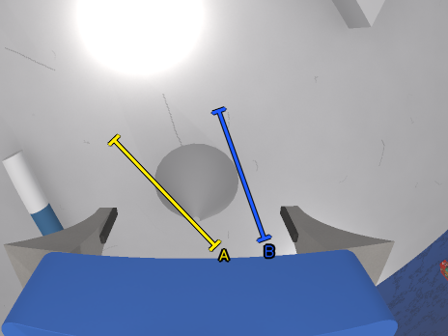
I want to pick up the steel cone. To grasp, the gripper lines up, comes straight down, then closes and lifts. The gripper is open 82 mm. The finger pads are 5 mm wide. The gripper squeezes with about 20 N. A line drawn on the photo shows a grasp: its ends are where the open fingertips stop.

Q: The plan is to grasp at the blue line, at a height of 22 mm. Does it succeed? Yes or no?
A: No
